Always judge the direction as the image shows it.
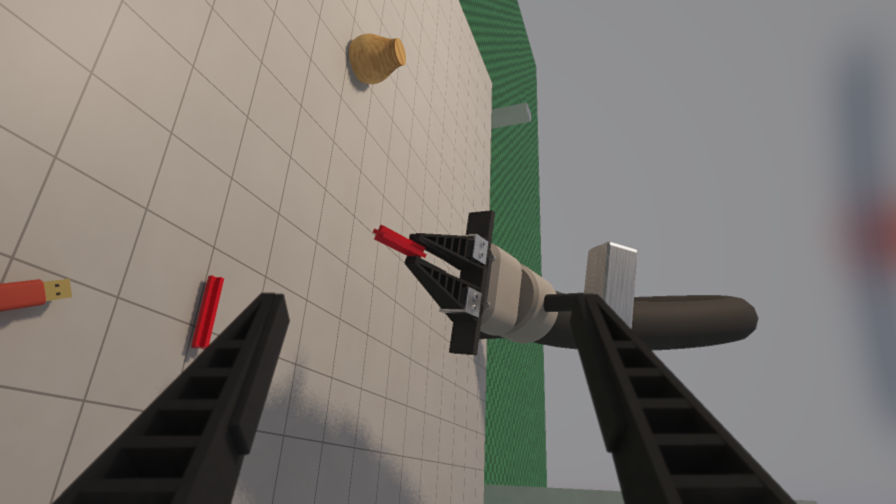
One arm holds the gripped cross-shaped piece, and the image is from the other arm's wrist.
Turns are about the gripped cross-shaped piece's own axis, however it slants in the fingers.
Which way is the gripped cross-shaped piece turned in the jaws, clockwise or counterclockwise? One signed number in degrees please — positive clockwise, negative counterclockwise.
+19
